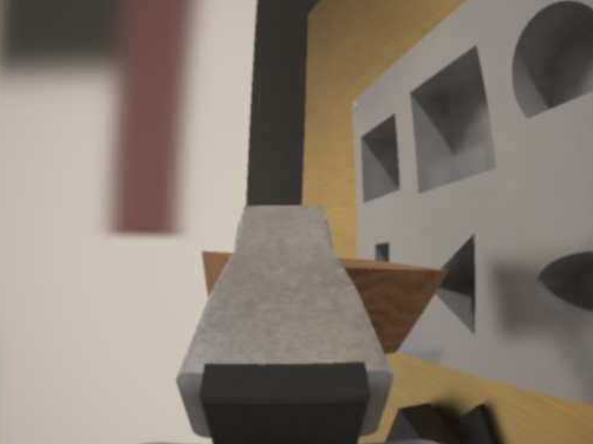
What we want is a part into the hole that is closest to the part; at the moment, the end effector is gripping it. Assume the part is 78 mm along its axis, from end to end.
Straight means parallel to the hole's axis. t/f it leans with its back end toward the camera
true
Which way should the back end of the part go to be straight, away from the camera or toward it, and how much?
Away from the camera, 17 degrees.
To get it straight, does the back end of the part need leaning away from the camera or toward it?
Away from the camera
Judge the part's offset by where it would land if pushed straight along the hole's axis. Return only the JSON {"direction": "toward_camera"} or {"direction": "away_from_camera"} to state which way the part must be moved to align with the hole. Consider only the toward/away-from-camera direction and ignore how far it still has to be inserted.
{"direction": "away_from_camera"}
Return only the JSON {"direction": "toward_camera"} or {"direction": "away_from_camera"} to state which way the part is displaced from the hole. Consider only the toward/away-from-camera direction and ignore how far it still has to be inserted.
{"direction": "toward_camera"}
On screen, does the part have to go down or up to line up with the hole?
Up
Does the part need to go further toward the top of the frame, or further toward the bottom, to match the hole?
Further toward the top
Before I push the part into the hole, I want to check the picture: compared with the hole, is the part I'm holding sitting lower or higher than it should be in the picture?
lower
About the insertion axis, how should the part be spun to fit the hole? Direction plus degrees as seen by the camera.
CCW 37°
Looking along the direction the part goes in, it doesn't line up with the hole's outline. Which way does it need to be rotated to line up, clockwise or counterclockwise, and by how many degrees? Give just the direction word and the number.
counterclockwise 37
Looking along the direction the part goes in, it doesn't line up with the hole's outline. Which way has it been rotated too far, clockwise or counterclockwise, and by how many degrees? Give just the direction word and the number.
clockwise 37
